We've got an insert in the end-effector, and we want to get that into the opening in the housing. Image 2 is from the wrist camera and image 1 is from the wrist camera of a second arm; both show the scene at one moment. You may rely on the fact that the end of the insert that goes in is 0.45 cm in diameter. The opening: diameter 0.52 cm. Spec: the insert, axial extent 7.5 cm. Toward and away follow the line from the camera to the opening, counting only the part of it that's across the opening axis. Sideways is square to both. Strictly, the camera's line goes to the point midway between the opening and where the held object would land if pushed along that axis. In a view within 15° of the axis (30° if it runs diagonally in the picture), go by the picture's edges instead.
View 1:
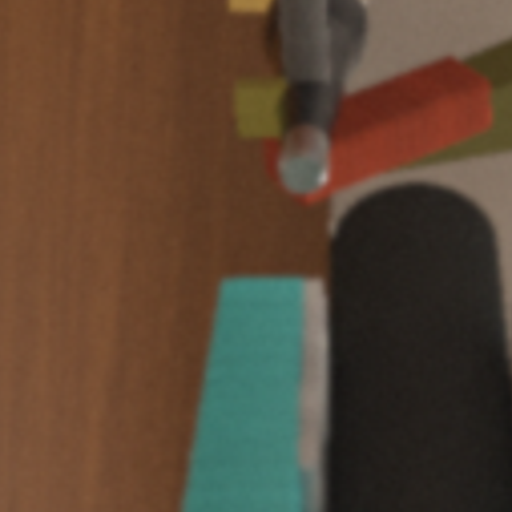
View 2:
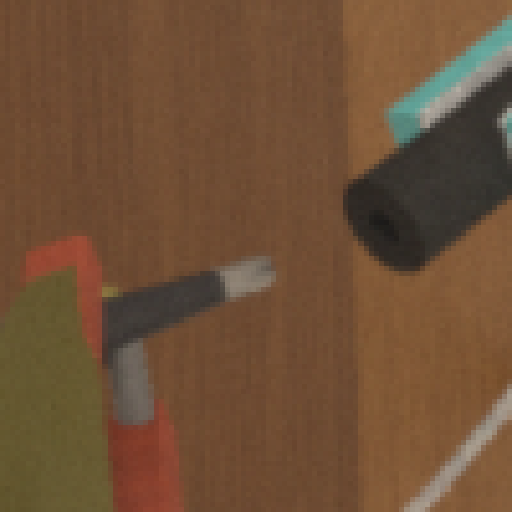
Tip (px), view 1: (302, 174)
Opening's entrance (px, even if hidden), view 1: (413, 252)
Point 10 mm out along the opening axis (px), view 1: (410, 187)
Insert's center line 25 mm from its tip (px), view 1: (309, 95)
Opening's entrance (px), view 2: (383, 227)
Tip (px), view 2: (267, 268)
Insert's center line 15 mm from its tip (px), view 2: (168, 304)
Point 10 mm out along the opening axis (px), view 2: (326, 269)
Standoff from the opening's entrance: 12 mm
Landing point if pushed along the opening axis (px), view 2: (335, 220)
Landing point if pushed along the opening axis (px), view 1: (299, 253)
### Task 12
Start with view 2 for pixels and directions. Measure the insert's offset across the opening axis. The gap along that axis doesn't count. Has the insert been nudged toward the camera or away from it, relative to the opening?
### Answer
Away from it
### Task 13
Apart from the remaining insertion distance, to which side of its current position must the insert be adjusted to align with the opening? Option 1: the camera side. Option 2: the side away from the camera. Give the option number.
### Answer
1
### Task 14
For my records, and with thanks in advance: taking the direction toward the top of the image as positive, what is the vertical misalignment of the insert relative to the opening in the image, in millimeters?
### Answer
+5 mm
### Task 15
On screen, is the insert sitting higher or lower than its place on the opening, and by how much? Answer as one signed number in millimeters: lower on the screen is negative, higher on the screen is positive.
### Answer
+5 mm
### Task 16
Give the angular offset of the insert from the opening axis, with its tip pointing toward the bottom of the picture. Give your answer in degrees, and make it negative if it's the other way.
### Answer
13
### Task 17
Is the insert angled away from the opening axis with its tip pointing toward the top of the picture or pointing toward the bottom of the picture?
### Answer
Down
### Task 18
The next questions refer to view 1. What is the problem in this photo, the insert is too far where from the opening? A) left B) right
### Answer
A
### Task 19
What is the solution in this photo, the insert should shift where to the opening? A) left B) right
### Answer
B
